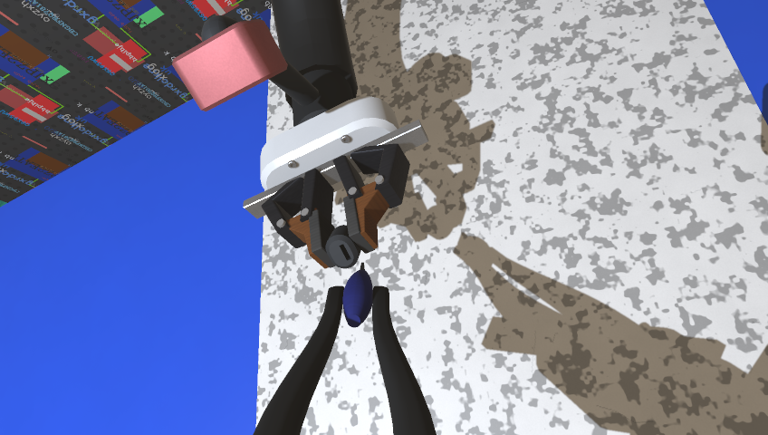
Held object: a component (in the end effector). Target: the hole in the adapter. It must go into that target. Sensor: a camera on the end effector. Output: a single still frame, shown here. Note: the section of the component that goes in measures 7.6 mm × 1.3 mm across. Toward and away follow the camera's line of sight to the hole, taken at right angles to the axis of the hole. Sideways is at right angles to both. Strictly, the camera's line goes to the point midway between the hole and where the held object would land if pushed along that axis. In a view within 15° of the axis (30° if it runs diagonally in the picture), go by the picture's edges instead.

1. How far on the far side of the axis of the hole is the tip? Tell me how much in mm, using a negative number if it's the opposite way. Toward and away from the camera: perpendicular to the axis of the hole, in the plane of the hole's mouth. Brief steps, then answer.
Tip at [363, 268], hole at [345, 252]
Gap along the axis ≈ 4.5 mm
Pushed straight in, it lands at [364, 264]
Its miss has a component of 4.9 px away from the camera
Scale that way ≈ 1.86 px/mm
Offset = 4.9 / 1.86 = 2.6 mm
Answer: 2.6
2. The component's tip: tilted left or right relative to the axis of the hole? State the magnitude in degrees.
left, 4 degrees
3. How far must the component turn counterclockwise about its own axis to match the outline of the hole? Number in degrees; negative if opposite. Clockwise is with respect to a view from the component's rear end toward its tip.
22
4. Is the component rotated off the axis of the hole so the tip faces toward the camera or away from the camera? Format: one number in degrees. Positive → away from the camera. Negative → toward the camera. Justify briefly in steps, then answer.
Tip at [363, 268]
30 mm back along its center line: [356, 308]
If it were straight, that would be at [353, 299]
The difference has a component of 7.4 px away from the camera
At about 2.09 px/mm, that's 7.4 / 2.09 = 3.5 mm
Its rear end leans asin(3.5 / 30) = 7° that way, so its tip points toward the camera
Answer: -7
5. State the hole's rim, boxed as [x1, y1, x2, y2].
[339, 243, 351, 260]
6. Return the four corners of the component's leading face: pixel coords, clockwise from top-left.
[361, 262], [364, 262], [365, 275], [362, 275]
